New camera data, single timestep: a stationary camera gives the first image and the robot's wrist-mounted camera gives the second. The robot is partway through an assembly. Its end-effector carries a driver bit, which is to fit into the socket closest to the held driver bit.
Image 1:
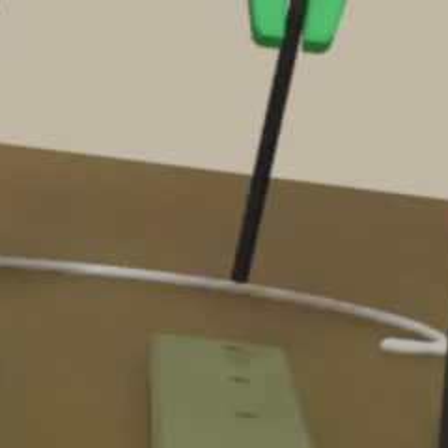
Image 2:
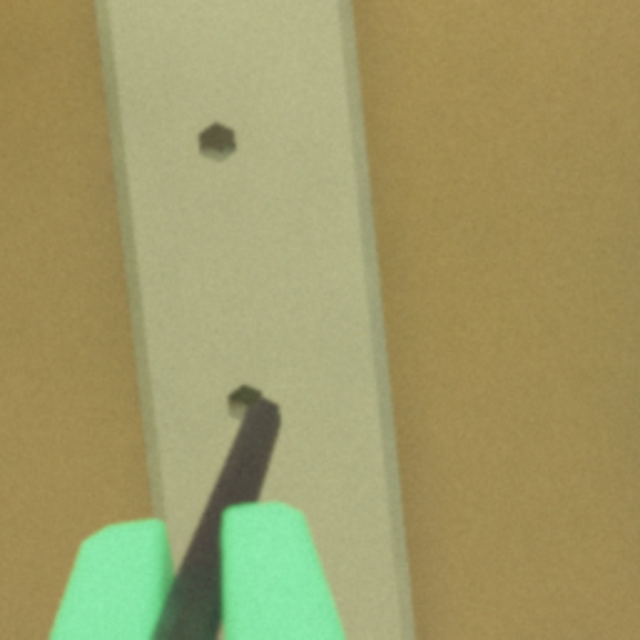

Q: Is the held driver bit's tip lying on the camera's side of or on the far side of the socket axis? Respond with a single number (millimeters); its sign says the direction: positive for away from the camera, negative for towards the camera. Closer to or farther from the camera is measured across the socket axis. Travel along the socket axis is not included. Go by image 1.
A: -6.9
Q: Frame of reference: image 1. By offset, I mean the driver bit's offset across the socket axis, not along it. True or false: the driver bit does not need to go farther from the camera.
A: False
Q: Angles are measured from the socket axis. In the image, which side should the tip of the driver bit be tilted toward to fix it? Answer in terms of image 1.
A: Right
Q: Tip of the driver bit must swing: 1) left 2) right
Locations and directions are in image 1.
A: 2
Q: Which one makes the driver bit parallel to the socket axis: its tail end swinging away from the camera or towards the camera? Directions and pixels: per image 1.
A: away
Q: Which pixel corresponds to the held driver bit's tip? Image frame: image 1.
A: (238, 280)
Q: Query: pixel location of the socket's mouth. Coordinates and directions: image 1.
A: (238, 379)
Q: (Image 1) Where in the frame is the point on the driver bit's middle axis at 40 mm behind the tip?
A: (291, 38)
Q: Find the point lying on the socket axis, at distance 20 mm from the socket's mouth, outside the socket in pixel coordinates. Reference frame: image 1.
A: (255, 260)
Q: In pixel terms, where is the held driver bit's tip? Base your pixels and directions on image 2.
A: (264, 415)
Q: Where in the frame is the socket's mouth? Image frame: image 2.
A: (245, 403)
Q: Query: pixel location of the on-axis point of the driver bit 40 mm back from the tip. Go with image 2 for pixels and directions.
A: (204, 582)
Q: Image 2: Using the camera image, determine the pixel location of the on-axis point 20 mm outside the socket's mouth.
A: (241, 512)
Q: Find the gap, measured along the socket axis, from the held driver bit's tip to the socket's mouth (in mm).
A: 17.4 mm
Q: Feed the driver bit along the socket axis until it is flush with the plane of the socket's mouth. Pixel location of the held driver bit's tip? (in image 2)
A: (265, 334)
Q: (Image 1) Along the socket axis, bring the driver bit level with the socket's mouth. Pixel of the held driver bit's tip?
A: (223, 386)
